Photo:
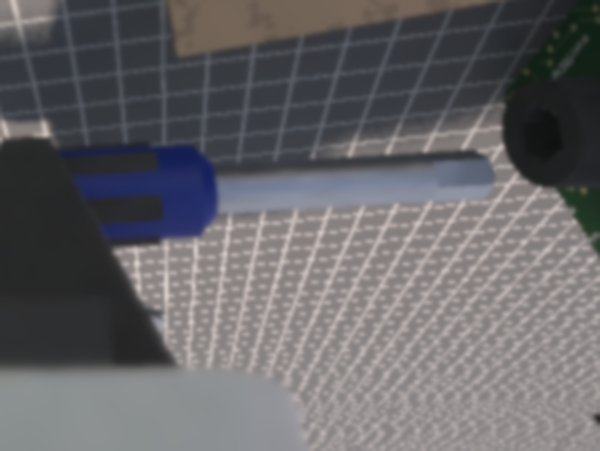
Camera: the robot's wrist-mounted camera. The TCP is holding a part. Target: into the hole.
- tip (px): (481, 173)
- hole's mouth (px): (538, 133)
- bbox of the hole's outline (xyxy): [518, 107, 559, 160]
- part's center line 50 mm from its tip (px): (192, 190)
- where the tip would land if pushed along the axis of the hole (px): (519, 172)
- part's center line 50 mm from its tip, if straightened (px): (193, 184)
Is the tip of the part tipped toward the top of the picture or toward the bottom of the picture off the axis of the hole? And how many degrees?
up, 1°
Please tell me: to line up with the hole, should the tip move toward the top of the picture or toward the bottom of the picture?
up
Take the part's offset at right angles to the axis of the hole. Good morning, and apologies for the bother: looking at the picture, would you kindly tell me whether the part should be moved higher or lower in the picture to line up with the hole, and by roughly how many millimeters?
Higher, by 6.4 mm
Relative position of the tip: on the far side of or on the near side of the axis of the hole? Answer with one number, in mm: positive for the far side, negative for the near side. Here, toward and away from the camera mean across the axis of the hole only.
+5.4
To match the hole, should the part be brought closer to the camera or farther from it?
Closer
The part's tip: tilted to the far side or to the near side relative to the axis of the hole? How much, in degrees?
near side, 2°
